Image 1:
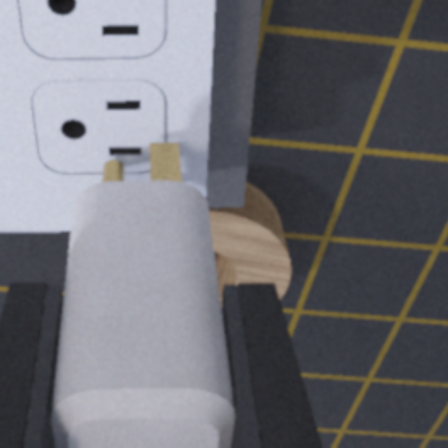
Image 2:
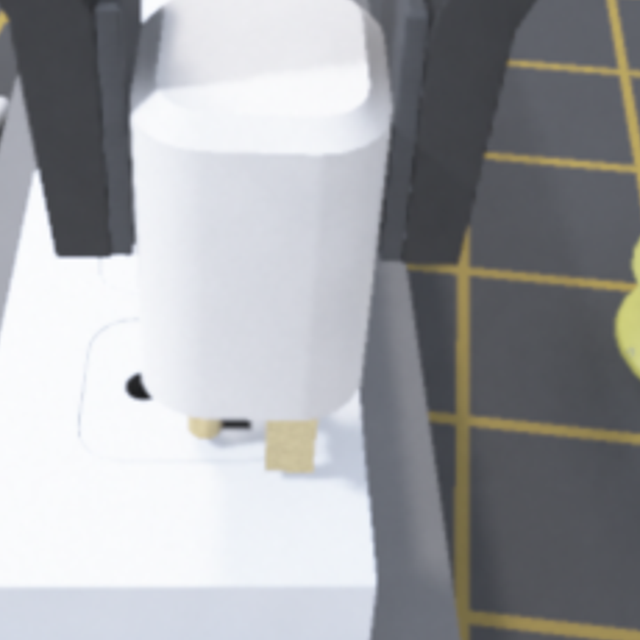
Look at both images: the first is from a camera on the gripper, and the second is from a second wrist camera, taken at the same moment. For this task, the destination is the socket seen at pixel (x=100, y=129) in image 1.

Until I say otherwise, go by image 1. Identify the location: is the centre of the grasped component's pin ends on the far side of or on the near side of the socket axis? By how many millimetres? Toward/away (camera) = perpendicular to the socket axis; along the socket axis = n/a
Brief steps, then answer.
Image 1: tip at [140, 165], socket at [100, 129]
Image 2: tip at [249, 429], socket at [187, 386]
Let g be the gap along the axis, d the offset away from image 1's camera, and s the offset to the right in image 1
s ≈ 9.0 mm
In image 1 it looks 7.3 mm out along the axis: 0.63 g + 0.77 d - 0.04 s = 7.3
In image 2 it looks -5.8 mm out along the axis: 0.67 g - 0.73 d - 0.09 s = -5.8
Solving: g = 1.8 mm, d = 8.5 mm
=> Far side, 8.5 mm
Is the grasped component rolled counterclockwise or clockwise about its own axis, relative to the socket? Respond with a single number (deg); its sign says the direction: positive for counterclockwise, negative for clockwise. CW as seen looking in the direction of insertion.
-1
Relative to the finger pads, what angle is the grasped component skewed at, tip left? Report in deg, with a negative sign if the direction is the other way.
1
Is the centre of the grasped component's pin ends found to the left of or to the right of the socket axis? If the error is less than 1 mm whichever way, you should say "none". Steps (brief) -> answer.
Tip at [140, 165], socket at [100, 129]
Gap along the axis ≈ 1.8 mm
Pushed straight in, it lands at [140, 160]
Its miss has a component of 40.8 px right
Scale that way ≈ 4.54 px/mm
Offset = 40.8 / 4.54 = 9.0 mm
=> Right
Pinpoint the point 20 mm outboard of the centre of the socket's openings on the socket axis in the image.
[94, 196]
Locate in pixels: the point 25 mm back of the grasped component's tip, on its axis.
[141, 258]
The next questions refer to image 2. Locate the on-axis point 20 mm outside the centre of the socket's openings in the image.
[185, 279]
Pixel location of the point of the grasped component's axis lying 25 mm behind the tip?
[254, 292]
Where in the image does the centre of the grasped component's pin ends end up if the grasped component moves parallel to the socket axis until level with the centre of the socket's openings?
[248, 438]
